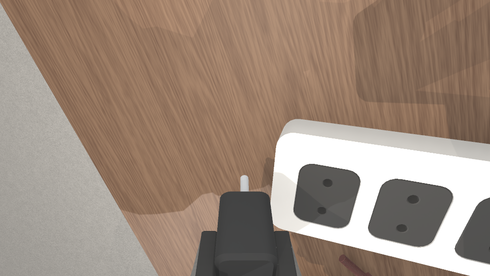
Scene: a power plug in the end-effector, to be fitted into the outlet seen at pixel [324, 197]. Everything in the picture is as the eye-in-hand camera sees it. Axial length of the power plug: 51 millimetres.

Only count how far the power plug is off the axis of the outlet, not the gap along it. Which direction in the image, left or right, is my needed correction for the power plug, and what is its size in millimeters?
Right, 44 mm

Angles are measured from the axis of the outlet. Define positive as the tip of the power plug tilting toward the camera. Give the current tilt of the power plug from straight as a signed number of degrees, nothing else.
8

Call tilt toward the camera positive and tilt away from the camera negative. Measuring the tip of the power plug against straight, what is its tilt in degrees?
+8°

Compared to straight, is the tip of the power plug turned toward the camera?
Yes

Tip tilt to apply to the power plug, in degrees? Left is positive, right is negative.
-19°

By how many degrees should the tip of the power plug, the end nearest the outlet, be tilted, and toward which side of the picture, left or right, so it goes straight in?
19° to the right

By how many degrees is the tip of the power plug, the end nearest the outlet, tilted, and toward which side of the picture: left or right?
19° to the left
